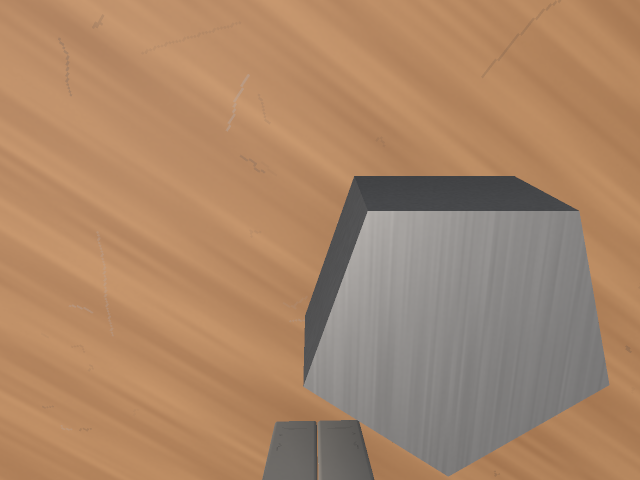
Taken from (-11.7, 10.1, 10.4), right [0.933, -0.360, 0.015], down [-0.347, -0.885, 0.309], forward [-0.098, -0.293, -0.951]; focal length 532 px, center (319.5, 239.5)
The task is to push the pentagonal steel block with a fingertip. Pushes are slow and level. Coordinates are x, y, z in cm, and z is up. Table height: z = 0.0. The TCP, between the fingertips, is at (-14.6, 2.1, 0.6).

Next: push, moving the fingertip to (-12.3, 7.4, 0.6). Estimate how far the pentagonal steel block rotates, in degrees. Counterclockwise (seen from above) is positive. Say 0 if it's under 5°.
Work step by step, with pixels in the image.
The push goes from (317, 464) to (333, 217).
In the image, it goes mostly up.
The center of mass is at (442, 306). Projected to the push's height, it's at (433, 290).
The push's line passes left of the center of mass.
Pushing up, left of the center of mass, turns it clockwise.
Answer: -49
